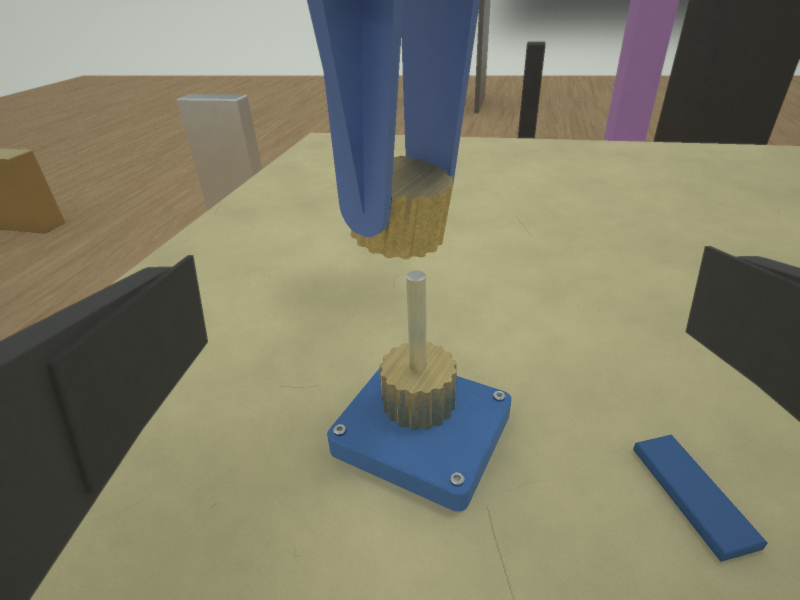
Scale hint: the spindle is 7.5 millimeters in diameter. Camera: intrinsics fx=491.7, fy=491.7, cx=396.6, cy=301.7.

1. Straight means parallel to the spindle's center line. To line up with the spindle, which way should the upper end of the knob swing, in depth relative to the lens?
Away from the lens
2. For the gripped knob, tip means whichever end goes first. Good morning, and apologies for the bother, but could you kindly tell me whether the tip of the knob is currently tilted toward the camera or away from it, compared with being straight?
Away
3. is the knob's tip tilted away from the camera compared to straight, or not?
yes
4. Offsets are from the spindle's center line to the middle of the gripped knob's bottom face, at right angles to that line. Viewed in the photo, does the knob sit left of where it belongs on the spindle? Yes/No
Yes
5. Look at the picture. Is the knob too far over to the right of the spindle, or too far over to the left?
left
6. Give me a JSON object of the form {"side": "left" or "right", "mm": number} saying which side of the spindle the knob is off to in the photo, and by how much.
{"side": "left", "mm": 6.6}
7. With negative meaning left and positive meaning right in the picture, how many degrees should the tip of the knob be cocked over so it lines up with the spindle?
8°
